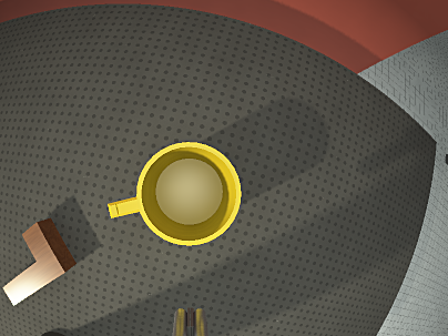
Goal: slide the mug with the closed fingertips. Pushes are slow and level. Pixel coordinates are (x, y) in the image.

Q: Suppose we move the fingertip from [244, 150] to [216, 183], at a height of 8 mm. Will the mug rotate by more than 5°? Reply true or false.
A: true
